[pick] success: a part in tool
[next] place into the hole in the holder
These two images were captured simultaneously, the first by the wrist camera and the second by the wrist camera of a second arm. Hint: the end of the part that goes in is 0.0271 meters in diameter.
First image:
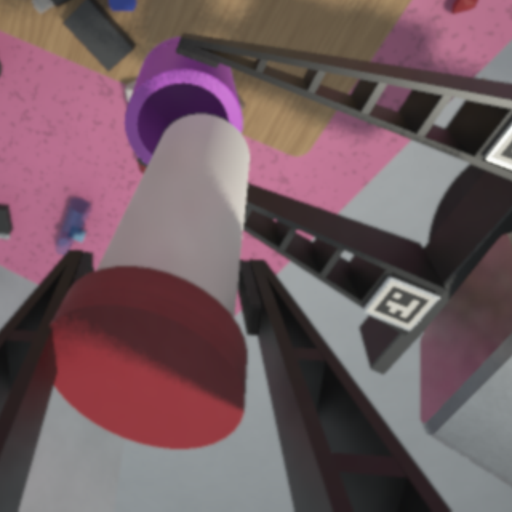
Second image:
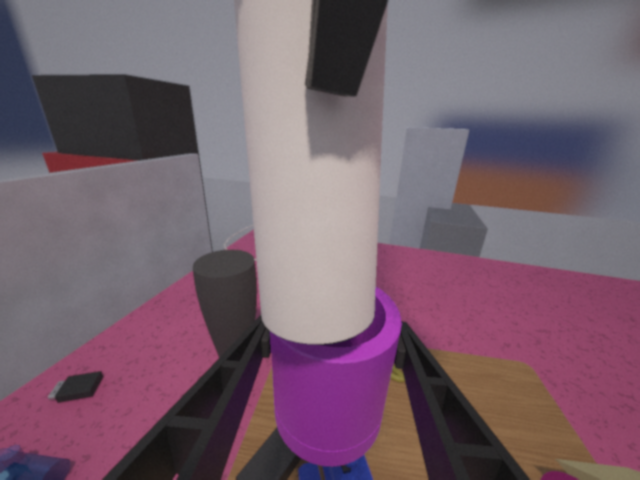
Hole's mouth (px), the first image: [182, 126]
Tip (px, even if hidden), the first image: [203, 154]
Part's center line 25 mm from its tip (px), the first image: [190, 201]
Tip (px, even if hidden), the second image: [318, 311]
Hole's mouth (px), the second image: [334, 308]
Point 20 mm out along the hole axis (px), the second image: [339, 244]
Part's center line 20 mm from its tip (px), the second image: [316, 232]
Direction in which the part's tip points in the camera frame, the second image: [0.02, 0.96, 0.28]
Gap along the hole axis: 5.4 mm
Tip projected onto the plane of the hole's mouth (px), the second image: [317, 328]
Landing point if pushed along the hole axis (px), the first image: [203, 145]
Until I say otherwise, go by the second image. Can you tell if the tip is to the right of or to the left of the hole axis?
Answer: Left
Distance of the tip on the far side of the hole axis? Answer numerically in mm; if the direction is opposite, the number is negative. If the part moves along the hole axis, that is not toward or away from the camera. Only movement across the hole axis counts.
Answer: -8.3
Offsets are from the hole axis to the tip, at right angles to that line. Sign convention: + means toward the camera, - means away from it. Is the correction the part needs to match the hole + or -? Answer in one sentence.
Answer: The correction is -.
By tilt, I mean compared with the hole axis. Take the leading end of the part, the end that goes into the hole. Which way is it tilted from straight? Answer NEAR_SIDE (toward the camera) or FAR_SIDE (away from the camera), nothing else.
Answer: NEAR_SIDE
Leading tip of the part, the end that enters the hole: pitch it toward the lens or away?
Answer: Away
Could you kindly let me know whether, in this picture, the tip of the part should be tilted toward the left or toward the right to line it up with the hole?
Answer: The tip should be tilted toward the left.
